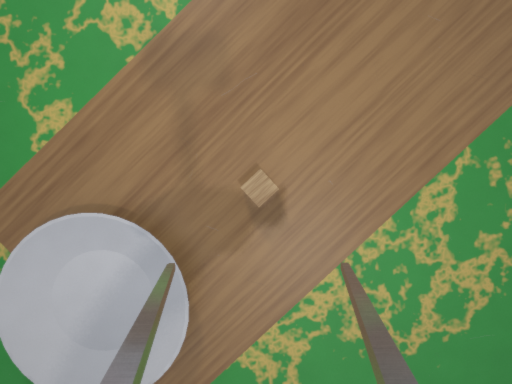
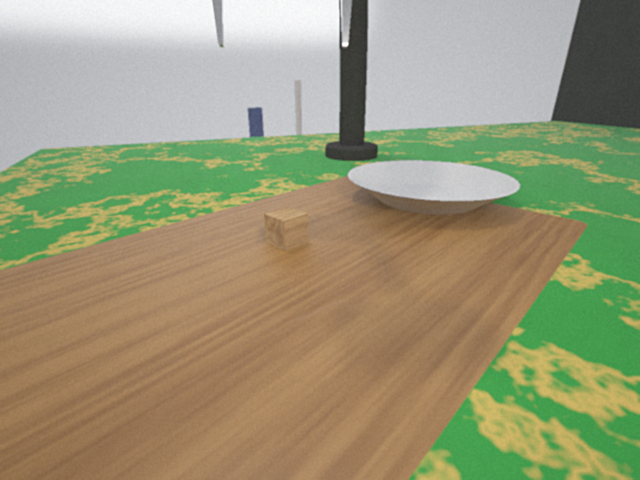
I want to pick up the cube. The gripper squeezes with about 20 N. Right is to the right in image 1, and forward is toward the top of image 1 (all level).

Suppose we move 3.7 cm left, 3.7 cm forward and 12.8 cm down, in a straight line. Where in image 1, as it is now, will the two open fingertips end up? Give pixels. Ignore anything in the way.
(168, 186) and (264, 185)

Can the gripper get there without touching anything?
No

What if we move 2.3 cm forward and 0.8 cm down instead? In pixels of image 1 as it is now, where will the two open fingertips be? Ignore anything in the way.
(179, 218) and (337, 217)

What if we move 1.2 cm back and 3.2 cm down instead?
(188, 271) and (327, 270)

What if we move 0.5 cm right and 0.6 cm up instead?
(181, 268) and (353, 268)

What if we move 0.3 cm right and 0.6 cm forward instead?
(181, 254) and (347, 253)

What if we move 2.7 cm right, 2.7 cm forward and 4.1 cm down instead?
(232, 206) and (367, 205)

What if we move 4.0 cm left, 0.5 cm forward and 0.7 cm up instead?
(92, 259) and (264, 258)

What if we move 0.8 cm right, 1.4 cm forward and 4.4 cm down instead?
(204, 225) and (336, 224)

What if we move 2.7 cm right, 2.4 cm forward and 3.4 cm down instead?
(232, 212) and (371, 211)
